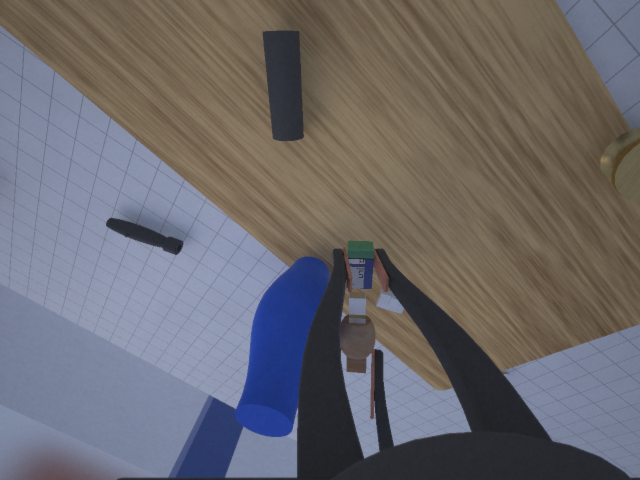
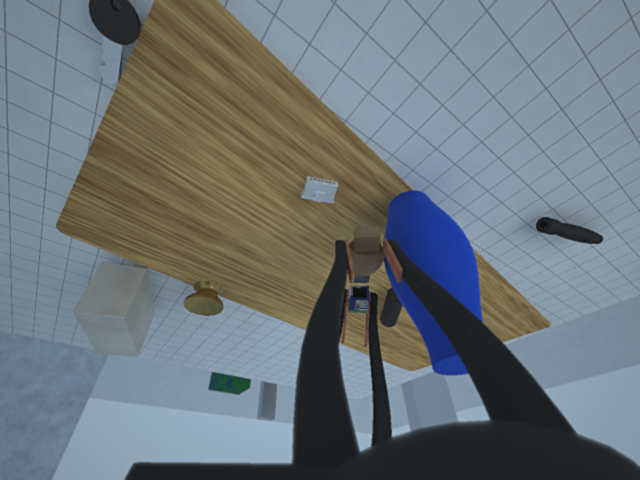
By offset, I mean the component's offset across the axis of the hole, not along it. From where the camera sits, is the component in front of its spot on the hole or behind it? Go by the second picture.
behind
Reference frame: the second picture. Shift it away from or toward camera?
Toward
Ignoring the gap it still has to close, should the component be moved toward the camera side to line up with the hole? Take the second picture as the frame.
Yes
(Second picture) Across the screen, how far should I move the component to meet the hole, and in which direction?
1.0 mm to the right
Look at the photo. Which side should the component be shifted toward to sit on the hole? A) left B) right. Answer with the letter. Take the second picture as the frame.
B
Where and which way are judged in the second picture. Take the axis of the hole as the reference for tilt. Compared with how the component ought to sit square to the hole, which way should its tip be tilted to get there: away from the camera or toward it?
Toward it
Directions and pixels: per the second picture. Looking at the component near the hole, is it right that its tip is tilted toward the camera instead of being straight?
No
